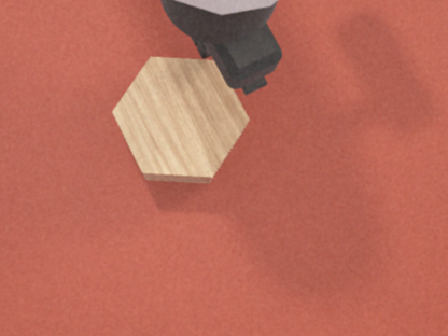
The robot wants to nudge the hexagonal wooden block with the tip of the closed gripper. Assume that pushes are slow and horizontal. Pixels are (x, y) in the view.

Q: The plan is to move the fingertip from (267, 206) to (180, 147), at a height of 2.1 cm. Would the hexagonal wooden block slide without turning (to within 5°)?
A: No.

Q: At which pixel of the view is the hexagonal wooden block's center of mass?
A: (180, 122)

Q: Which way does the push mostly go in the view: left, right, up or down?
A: left
